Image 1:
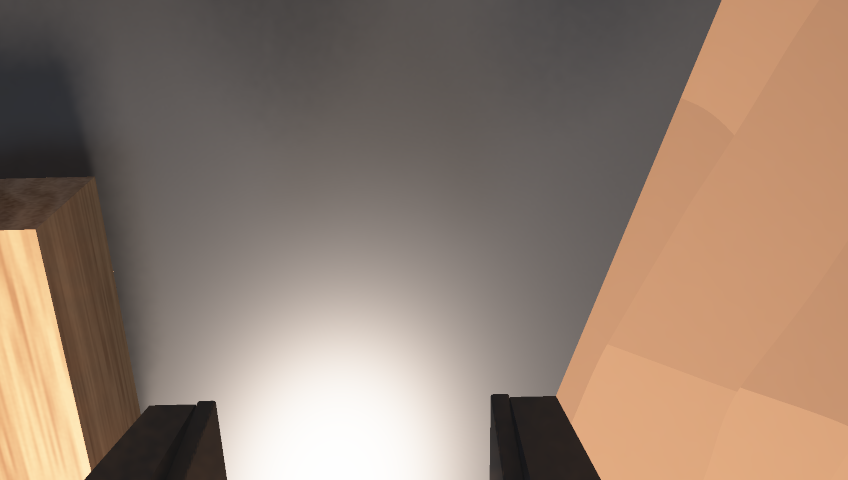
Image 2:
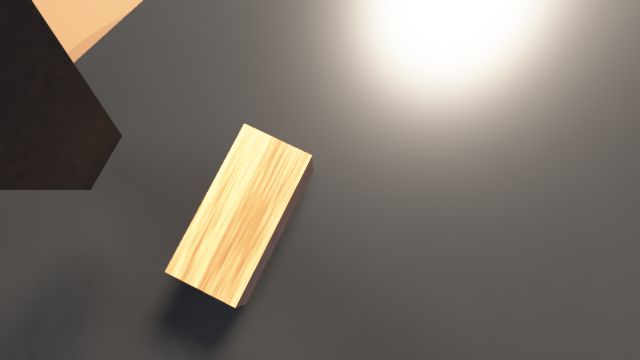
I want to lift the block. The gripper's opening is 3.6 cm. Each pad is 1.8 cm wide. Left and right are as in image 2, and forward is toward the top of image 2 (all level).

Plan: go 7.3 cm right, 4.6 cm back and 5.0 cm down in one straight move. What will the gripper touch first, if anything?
The block
